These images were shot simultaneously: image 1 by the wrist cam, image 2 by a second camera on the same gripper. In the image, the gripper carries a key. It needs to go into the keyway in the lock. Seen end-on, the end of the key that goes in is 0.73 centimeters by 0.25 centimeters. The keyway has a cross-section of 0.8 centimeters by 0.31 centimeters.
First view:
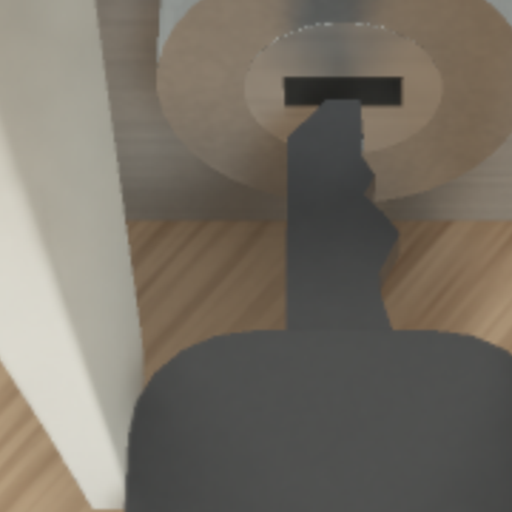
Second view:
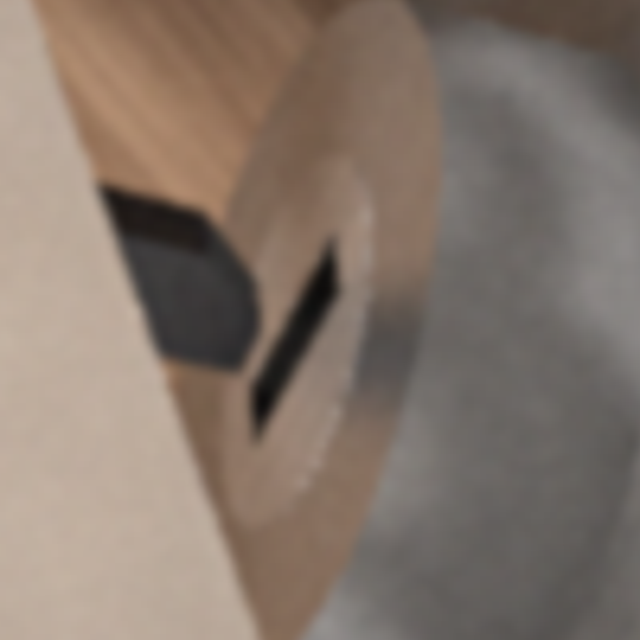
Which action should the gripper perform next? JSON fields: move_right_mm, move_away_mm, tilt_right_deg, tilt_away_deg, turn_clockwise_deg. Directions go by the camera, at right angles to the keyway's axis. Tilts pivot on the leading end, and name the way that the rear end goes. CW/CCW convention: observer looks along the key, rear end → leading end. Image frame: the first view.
{"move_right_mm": 0.0, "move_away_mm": 0.0, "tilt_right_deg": 0, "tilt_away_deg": 0, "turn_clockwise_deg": 0}
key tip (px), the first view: [343, 111]
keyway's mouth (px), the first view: [343, 91]
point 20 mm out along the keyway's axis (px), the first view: [343, 347]
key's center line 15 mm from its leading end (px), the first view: [343, 302]
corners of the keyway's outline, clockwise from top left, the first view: [283, 75], [403, 75], [401, 106], [284, 106]
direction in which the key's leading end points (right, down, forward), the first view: [0.00, -0.92, 0.39]
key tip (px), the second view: [249, 329]
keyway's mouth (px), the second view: [295, 340]
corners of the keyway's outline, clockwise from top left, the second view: [335, 230], [343, 292], [255, 450], [249, 387]
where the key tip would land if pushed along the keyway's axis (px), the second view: [295, 341]
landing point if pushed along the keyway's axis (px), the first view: [343, 91]
